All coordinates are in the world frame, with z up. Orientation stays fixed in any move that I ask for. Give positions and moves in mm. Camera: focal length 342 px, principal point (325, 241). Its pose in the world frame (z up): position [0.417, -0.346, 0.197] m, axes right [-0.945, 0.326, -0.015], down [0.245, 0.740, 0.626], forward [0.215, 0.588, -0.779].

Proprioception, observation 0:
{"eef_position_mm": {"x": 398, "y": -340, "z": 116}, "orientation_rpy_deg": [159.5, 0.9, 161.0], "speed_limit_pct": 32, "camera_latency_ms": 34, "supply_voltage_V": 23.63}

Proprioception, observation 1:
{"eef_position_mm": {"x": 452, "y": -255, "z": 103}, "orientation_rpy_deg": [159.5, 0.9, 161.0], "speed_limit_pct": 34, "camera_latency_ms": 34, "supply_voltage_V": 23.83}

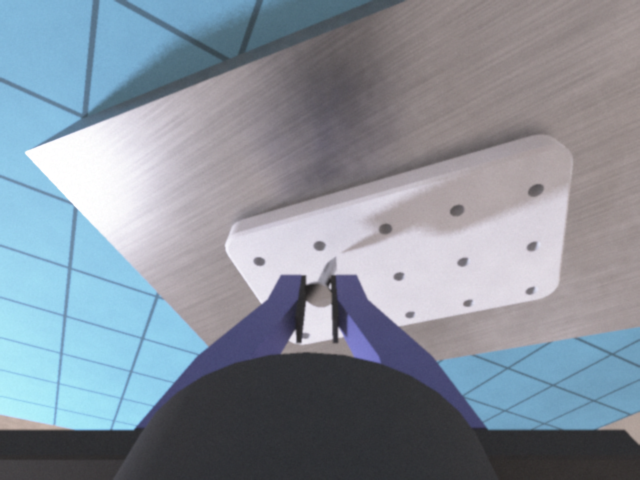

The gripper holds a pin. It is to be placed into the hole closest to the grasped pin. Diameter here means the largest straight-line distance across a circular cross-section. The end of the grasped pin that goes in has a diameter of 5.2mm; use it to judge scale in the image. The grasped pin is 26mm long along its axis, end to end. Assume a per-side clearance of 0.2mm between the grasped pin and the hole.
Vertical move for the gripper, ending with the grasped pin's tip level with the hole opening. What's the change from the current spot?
{"x": 0, "y": 0, "z": -2}

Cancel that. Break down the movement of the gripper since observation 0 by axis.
{"x": 54, "y": 85, "z": -13}

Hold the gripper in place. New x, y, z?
{"x": 452, "y": -255, "z": 103}
